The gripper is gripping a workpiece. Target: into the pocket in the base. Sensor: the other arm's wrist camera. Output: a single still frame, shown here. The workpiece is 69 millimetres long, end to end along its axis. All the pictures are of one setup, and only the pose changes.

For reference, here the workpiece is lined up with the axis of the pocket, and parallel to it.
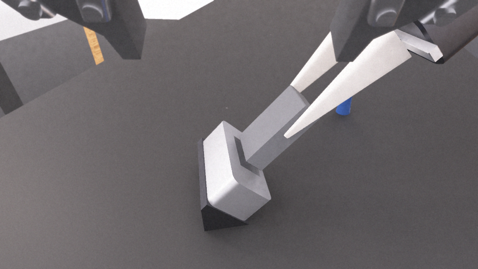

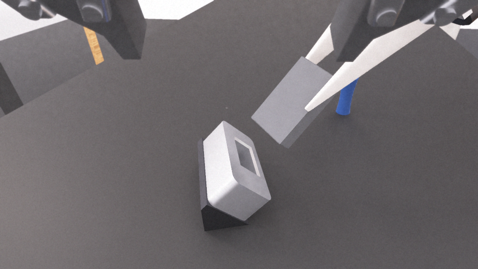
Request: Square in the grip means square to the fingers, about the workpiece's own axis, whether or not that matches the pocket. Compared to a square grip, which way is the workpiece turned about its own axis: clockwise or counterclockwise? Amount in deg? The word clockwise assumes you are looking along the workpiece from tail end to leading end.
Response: counterclockwise, 28°
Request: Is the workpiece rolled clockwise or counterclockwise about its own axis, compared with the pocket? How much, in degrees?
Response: counterclockwise, 28°

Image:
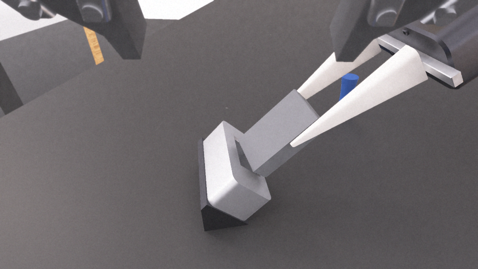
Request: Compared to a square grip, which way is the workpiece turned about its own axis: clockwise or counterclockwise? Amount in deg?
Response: counterclockwise, 14°
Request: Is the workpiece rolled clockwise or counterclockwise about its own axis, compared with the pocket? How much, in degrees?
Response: counterclockwise, 16°

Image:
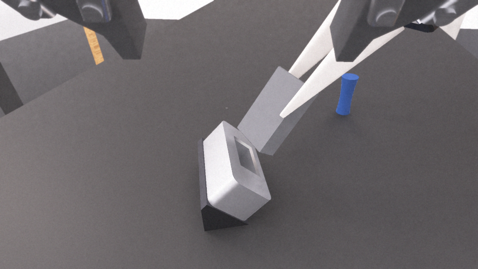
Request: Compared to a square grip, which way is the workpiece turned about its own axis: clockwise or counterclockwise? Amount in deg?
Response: counterclockwise, 30°
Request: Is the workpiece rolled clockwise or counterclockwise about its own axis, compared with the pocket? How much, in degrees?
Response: counterclockwise, 21°

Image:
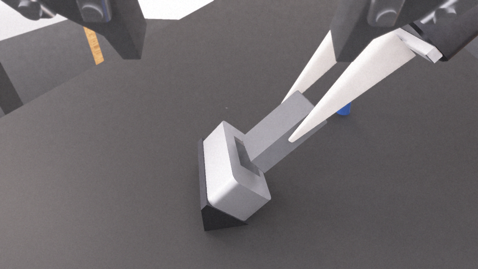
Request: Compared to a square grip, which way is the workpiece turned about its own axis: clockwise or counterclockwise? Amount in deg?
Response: clockwise, 1°
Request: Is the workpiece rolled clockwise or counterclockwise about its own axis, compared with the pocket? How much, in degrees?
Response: clockwise, 1°

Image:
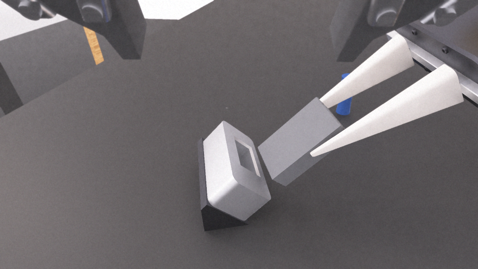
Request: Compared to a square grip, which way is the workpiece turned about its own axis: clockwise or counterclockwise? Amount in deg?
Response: counterclockwise, 10°
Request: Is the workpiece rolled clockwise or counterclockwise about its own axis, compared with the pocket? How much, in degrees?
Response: counterclockwise, 10°

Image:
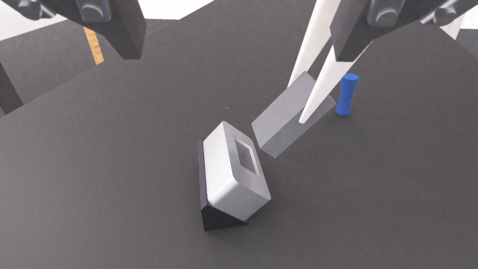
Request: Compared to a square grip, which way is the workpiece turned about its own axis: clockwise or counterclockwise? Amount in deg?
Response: 0°
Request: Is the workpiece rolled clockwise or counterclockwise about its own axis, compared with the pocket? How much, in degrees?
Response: 0°

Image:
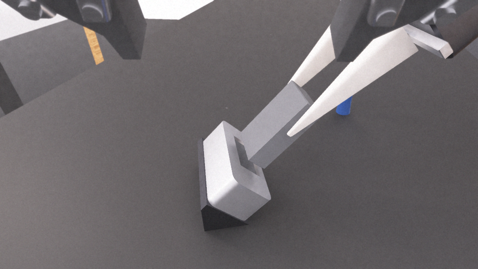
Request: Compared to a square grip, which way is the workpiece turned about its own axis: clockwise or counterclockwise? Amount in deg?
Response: clockwise, 2°
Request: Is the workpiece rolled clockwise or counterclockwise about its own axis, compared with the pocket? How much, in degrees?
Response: counterclockwise, 3°
